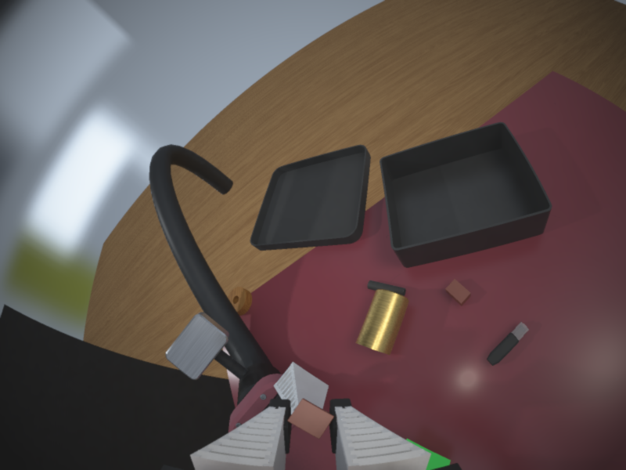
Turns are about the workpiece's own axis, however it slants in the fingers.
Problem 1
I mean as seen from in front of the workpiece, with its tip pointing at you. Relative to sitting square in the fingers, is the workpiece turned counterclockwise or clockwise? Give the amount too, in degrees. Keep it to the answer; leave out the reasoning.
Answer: 32° counterclockwise
